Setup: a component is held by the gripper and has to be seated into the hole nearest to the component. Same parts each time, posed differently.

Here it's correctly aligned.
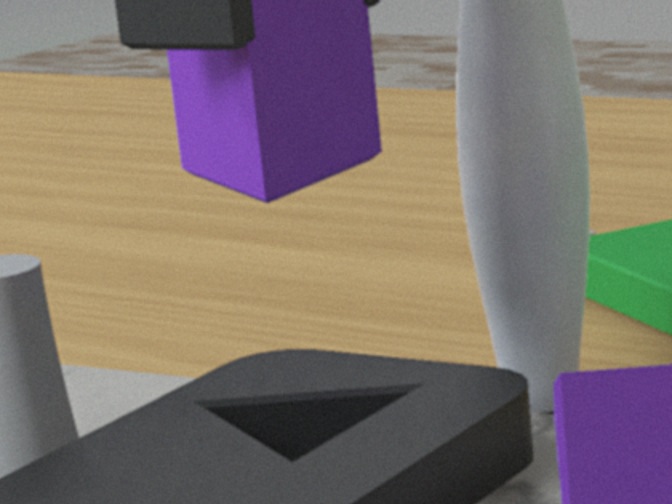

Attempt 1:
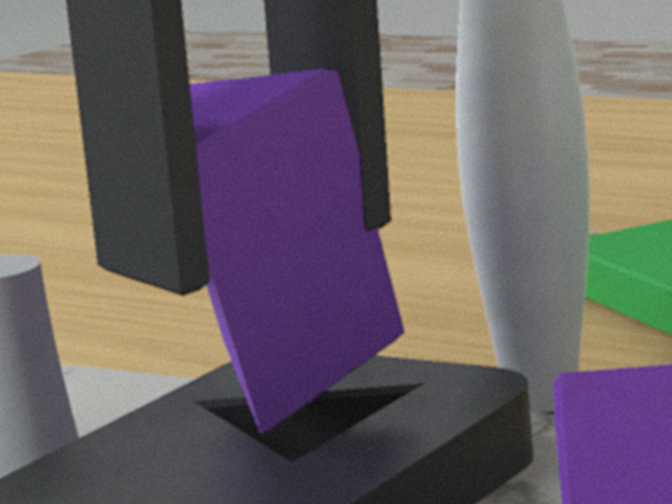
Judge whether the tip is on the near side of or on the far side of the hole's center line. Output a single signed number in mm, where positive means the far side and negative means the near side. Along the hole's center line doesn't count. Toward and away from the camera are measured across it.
+3.0
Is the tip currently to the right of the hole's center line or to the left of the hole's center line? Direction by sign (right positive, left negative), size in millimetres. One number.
-0.1
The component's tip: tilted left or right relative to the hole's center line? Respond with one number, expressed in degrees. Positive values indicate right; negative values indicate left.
+9
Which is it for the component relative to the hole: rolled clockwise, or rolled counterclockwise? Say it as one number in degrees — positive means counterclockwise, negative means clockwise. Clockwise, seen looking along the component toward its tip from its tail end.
-15
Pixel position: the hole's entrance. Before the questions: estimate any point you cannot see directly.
(303, 414)
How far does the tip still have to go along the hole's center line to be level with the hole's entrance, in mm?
5.7 mm

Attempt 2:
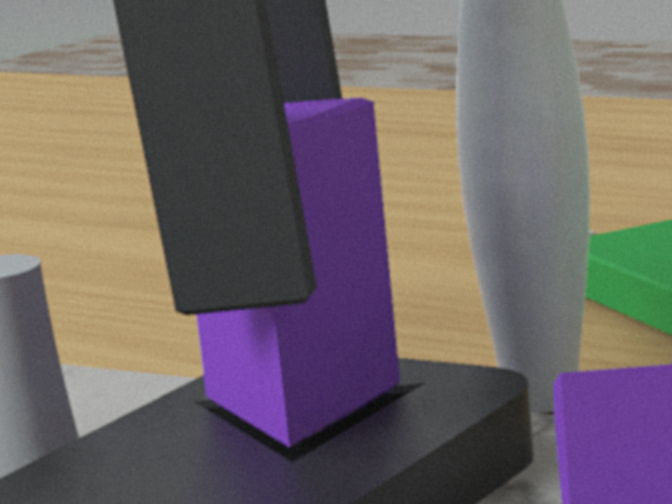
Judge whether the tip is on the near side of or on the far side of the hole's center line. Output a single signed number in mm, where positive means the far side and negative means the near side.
-0.4
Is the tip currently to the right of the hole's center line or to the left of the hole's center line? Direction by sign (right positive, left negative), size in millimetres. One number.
-0.7
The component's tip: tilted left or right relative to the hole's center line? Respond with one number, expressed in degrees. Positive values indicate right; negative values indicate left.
0
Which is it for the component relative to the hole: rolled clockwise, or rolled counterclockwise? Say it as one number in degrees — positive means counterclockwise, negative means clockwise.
0
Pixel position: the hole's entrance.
(303, 414)
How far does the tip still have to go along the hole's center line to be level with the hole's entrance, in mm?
0.4 mm

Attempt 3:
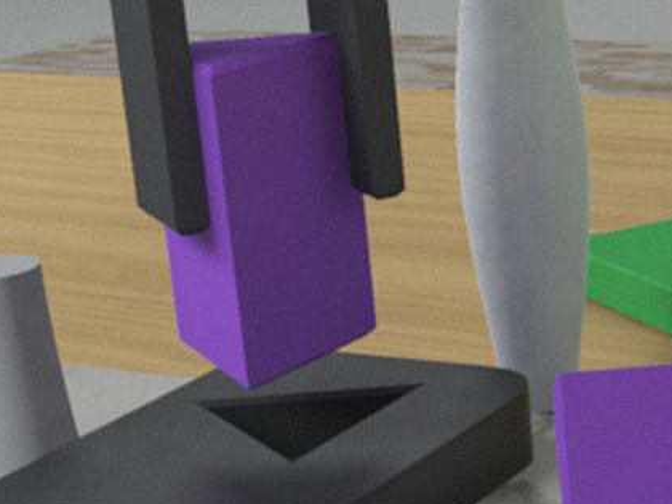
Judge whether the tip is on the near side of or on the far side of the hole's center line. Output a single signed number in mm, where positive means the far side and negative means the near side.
-6.4
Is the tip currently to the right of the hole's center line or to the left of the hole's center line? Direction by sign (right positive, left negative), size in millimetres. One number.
-4.3
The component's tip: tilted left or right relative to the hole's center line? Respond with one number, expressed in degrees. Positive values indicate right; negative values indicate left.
0
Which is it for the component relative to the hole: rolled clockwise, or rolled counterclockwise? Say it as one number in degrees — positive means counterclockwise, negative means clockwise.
-4
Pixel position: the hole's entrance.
(303, 414)
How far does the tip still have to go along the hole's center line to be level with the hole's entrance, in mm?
11.9 mm

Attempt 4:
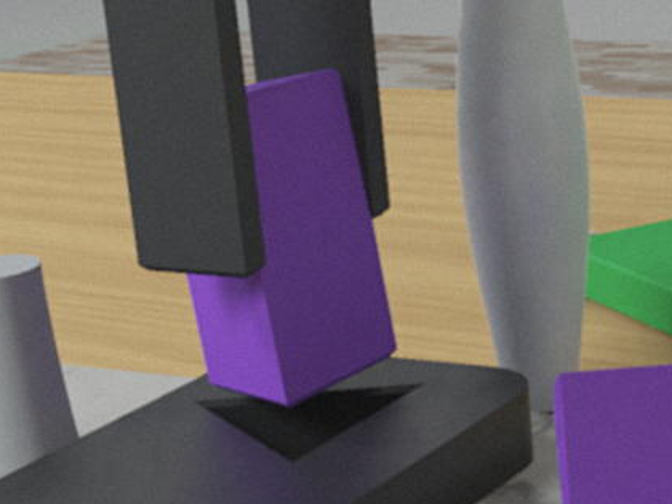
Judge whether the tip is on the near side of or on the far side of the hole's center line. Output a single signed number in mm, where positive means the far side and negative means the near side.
+5.7
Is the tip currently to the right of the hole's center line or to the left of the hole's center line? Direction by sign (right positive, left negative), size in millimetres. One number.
-0.2
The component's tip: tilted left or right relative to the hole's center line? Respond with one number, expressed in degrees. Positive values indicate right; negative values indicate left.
+5
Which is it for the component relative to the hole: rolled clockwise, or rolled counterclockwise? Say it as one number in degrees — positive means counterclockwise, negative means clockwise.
0
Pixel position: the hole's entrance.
(303, 414)
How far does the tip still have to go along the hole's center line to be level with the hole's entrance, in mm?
3.2 mm

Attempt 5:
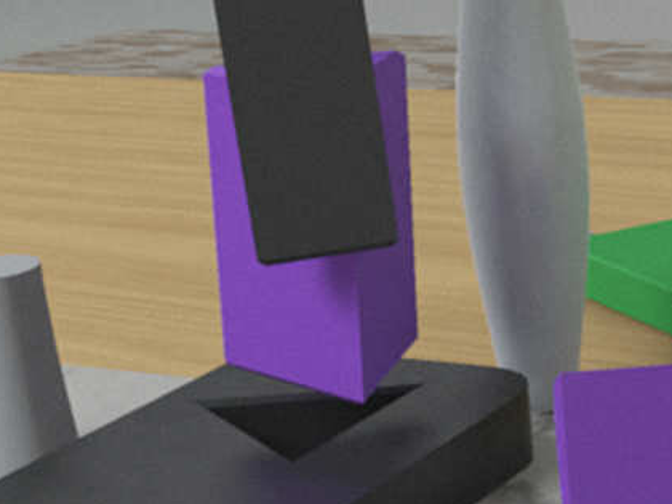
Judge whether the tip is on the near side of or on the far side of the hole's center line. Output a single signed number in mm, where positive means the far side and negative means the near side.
-3.9
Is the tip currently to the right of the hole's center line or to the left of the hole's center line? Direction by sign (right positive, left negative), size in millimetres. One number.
+5.7
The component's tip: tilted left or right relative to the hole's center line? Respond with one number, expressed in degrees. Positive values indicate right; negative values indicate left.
-3
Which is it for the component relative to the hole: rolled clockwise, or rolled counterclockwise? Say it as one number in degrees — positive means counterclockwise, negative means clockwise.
+17
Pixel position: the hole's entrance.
(303, 414)
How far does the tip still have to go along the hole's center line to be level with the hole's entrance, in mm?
7.5 mm
